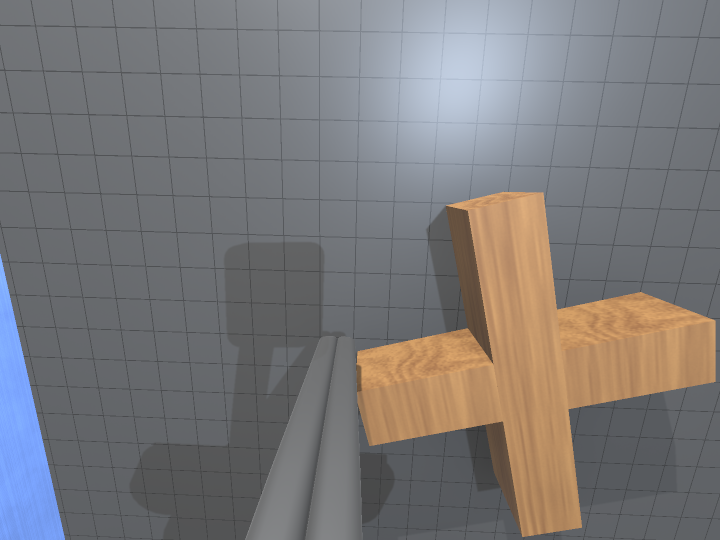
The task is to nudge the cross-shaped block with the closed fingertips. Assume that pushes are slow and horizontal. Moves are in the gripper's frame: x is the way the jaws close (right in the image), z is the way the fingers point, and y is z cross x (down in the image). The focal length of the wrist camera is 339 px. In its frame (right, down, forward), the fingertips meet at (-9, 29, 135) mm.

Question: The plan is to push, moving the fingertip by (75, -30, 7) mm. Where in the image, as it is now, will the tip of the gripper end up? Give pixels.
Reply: (540, 277)

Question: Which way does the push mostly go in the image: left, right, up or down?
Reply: right

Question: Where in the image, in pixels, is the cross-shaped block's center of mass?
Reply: (513, 364)

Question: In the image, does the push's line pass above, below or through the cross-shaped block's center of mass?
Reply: Above it

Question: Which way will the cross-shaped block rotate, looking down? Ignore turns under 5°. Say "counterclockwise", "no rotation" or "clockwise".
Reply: clockwise
